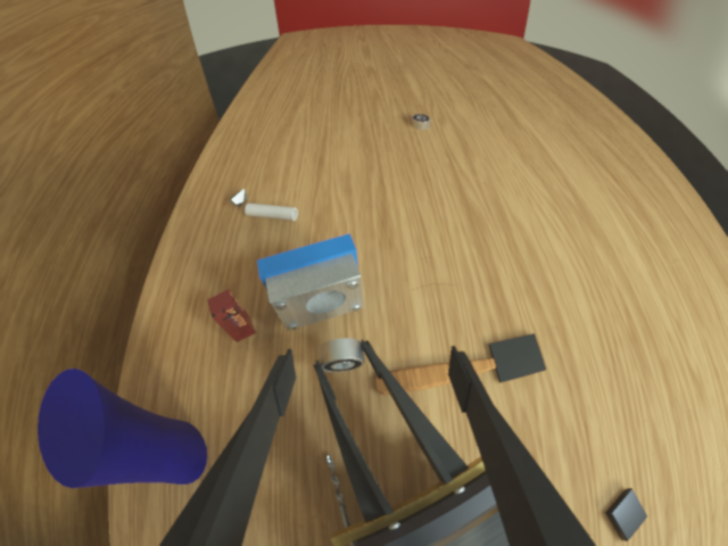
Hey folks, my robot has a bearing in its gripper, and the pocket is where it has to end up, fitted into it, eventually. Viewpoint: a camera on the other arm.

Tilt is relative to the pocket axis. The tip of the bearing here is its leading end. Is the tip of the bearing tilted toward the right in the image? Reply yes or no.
yes
